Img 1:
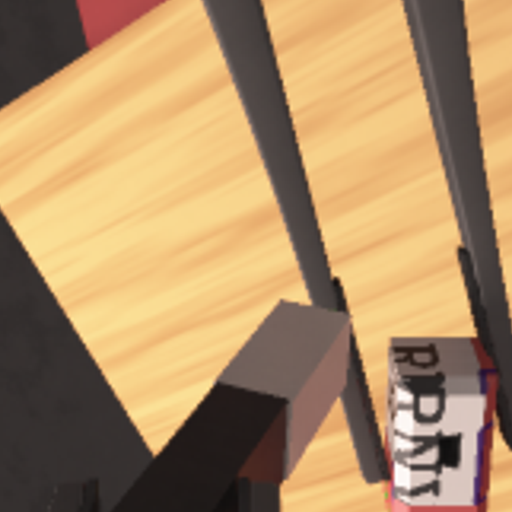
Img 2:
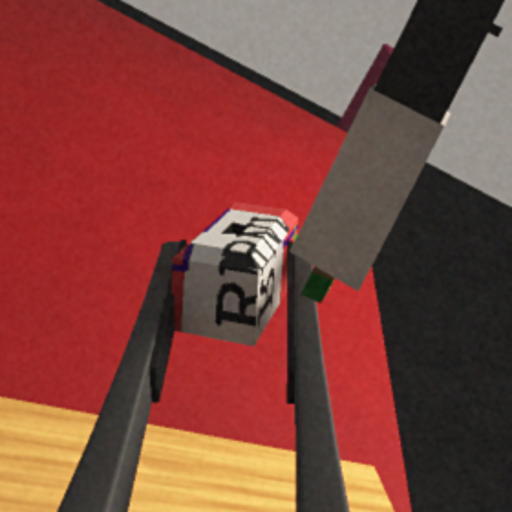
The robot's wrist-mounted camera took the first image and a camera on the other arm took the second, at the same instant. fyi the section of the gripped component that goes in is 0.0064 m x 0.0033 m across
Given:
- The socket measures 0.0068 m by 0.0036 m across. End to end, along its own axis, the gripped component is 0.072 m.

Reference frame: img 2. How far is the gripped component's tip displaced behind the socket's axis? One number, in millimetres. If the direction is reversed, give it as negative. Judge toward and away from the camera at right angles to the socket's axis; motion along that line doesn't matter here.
-28.1
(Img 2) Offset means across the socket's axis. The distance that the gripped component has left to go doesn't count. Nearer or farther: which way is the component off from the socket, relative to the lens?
Nearer
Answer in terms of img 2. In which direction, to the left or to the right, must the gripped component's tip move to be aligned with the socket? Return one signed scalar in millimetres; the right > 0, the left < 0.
-14.3
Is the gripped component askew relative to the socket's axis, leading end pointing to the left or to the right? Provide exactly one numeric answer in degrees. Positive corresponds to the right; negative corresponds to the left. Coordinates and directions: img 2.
-20
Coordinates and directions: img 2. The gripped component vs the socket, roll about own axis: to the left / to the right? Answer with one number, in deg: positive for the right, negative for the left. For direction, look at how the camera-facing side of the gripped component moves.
-3
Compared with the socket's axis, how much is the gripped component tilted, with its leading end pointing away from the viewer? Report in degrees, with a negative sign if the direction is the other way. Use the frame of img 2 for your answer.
+6
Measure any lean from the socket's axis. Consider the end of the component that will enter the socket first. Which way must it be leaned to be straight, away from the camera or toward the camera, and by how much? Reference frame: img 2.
Toward the camera, 6°
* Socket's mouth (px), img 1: (449, 451)
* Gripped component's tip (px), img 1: (326, 323)
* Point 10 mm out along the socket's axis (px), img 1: (459, 487)
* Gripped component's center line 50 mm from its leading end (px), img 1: (200, 501)
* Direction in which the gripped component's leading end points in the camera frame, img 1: [0.37, -0.34, 0.87]
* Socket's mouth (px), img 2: (235, 228)
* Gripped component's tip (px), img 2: (315, 292)
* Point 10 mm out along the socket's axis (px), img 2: (238, 178)
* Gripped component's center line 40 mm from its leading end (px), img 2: (433, 59)
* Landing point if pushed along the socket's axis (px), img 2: (314, 298)
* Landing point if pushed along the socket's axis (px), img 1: (326, 320)
